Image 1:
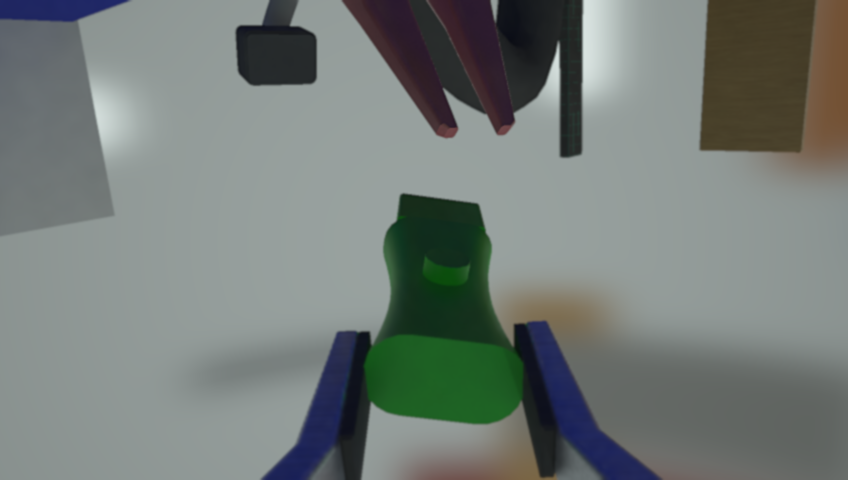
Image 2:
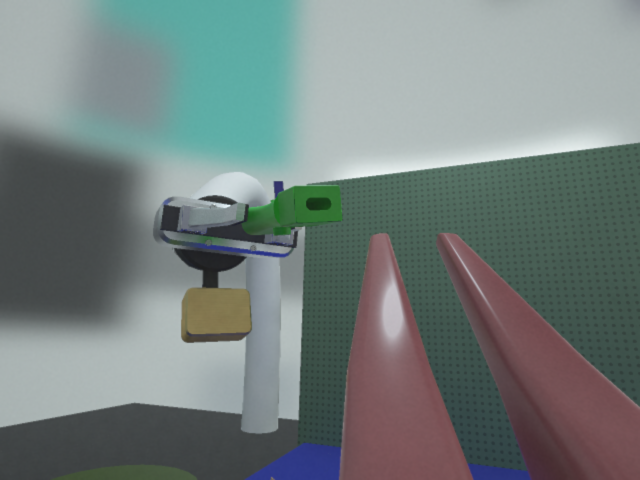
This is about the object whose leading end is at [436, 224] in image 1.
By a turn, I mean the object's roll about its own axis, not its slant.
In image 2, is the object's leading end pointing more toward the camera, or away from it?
Toward

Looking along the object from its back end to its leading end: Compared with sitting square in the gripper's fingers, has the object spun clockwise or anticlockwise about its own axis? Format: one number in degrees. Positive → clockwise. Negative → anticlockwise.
11.5
